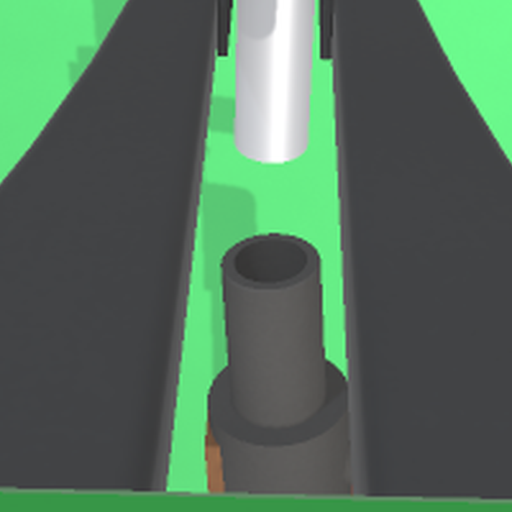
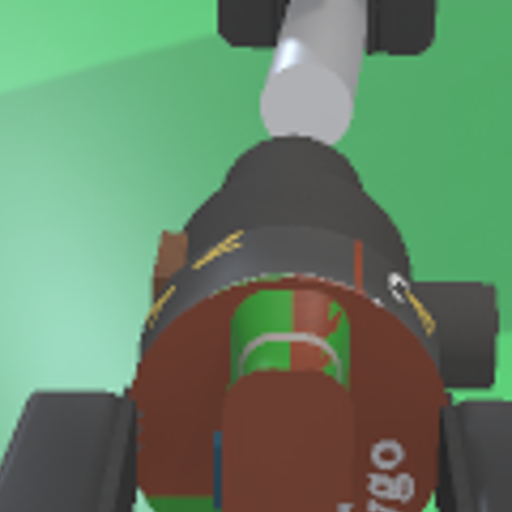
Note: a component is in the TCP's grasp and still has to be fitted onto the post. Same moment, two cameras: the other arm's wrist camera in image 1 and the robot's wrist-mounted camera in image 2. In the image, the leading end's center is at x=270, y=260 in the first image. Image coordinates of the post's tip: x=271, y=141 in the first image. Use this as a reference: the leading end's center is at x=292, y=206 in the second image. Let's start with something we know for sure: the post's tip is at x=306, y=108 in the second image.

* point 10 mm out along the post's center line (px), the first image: x=269, y=207
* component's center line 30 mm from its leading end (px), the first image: x=281, y=442
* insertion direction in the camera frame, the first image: [0.04, -0.90, -0.43]
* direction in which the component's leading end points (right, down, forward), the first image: [-0.04, -0.94, -0.35]
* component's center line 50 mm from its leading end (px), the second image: x=288, y=424
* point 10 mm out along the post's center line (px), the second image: x=297, y=143
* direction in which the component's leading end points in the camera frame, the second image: [-0.02, -0.43, 0.90]
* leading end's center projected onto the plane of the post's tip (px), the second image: x=310, y=129
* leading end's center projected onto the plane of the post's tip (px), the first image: x=275, y=131
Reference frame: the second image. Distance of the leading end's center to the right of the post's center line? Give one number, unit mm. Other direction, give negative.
1
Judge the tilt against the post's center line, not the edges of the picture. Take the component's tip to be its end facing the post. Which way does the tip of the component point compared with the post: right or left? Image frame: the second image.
Left
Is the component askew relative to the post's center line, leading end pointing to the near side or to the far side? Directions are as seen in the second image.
far side
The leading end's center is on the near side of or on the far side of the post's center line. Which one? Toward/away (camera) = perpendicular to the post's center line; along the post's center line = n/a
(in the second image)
far side
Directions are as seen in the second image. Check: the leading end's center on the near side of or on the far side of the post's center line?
far side
